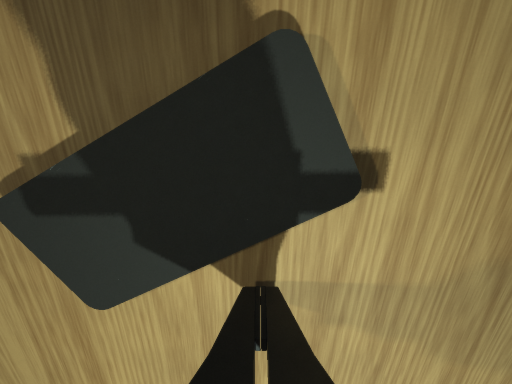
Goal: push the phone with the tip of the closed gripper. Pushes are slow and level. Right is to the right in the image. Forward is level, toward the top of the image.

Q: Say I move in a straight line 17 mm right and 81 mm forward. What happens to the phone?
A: It slides, and turns counterclockwise by about 25° (seen from above).
